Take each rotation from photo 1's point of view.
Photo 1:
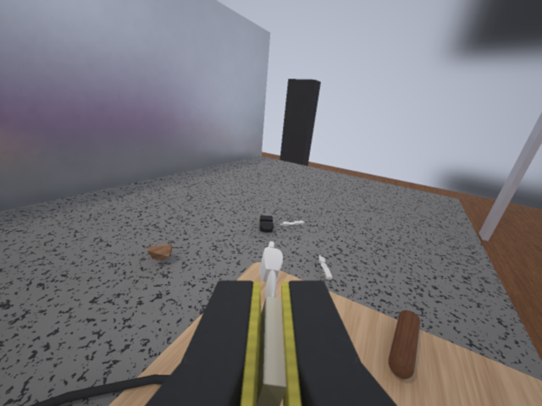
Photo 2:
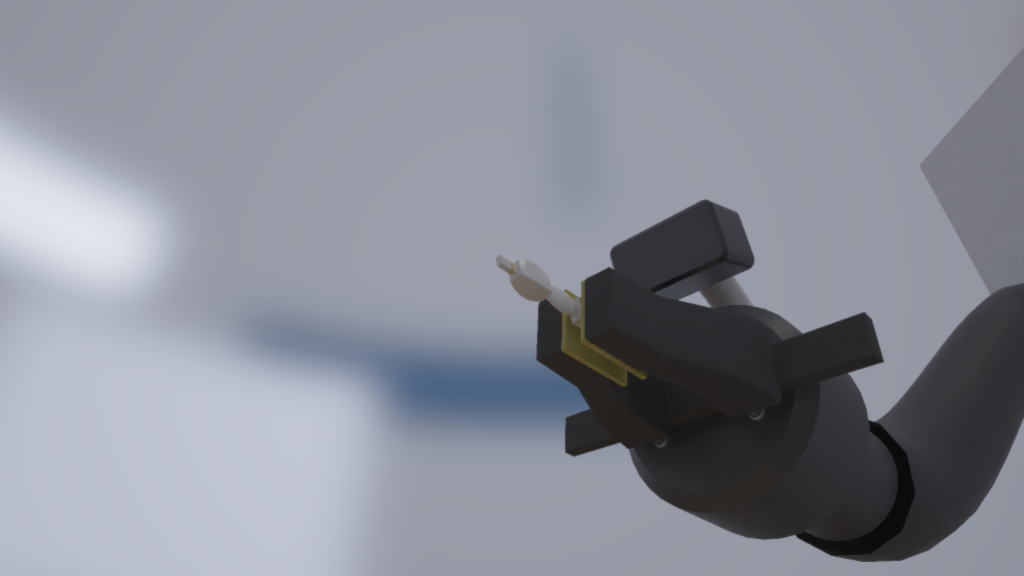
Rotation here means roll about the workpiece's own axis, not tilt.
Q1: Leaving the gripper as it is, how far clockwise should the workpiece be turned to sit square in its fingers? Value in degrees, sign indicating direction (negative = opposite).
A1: -12
